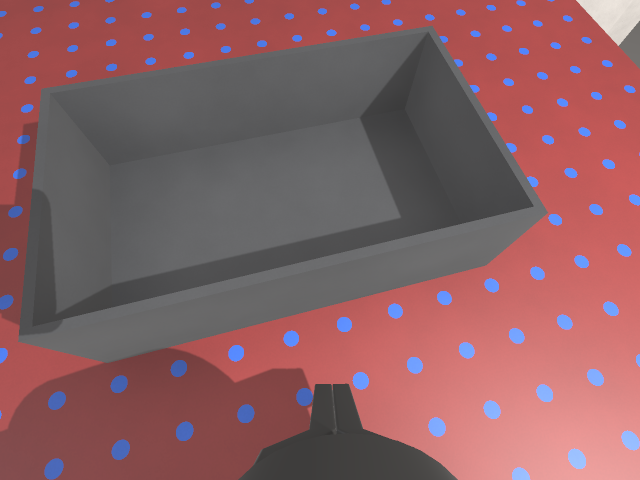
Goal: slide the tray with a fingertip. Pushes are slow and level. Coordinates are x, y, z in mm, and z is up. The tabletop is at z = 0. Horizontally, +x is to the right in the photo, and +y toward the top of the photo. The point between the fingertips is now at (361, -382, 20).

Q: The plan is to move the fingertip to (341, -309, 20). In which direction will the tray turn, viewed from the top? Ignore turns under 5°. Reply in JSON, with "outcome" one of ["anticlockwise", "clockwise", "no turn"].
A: {"outcome": "no turn"}
